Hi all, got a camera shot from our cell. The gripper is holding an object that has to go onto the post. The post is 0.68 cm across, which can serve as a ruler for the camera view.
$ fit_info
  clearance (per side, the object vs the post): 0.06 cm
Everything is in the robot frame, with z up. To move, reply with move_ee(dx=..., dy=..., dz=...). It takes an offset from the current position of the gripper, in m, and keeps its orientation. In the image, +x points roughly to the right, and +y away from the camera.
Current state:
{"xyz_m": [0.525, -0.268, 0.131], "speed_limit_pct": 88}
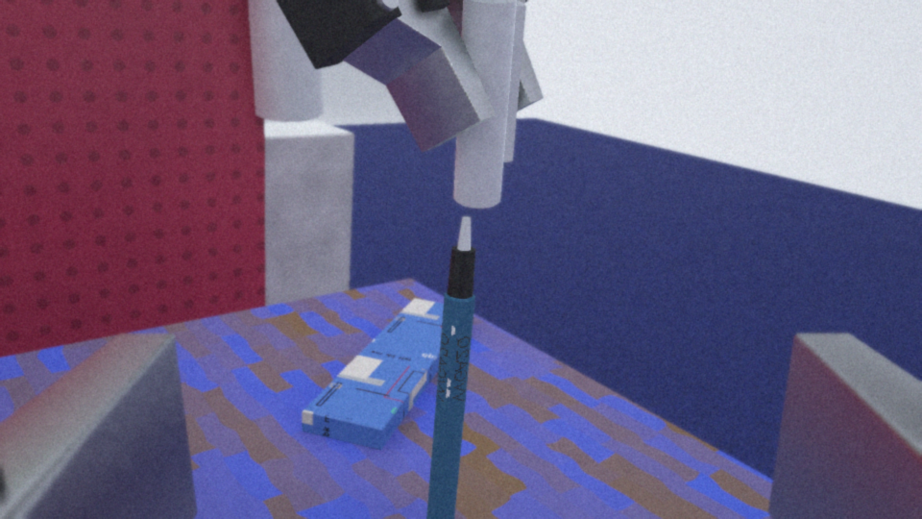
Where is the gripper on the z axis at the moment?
0.131 m

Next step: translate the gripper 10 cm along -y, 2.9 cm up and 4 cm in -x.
move_ee(dx=-0.040, dy=-0.100, dz=0.029)
